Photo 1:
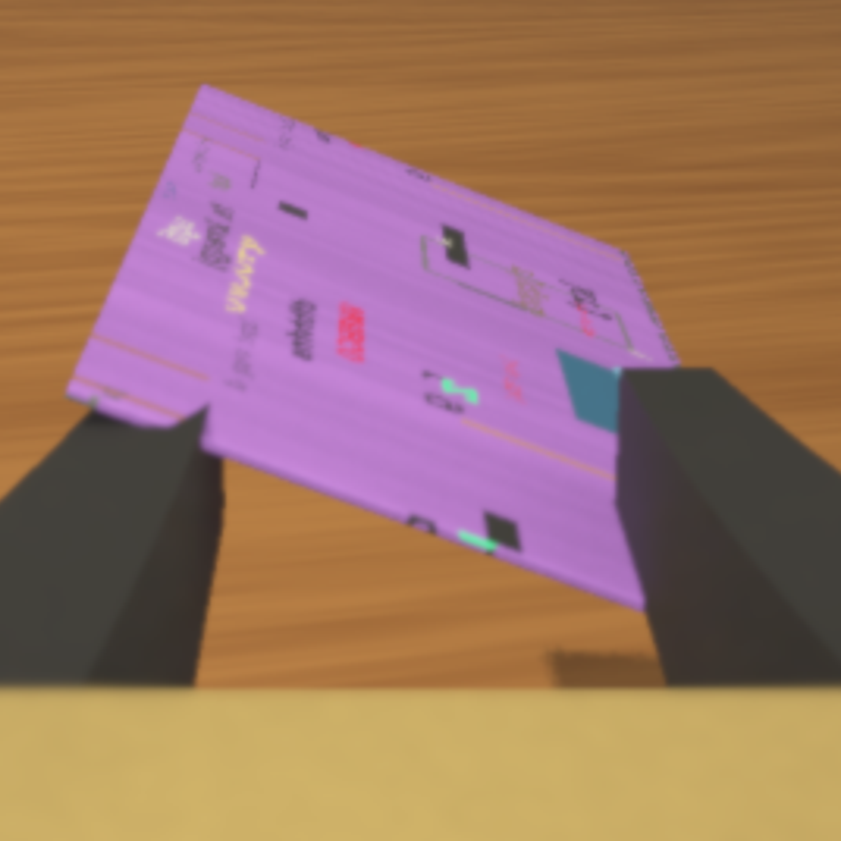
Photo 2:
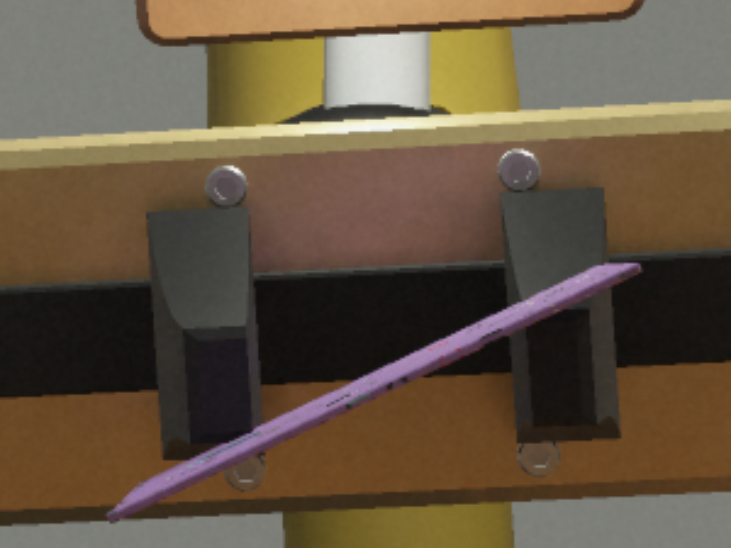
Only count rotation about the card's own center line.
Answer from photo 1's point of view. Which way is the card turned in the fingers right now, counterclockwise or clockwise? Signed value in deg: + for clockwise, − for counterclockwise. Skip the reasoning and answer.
22
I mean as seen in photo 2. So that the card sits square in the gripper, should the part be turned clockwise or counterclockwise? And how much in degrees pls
22° clockwise
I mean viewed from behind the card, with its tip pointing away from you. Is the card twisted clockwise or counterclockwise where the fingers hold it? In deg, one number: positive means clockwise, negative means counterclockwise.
22
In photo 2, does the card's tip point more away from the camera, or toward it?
toward
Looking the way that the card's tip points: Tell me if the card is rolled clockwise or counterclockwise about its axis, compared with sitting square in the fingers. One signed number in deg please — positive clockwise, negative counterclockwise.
22
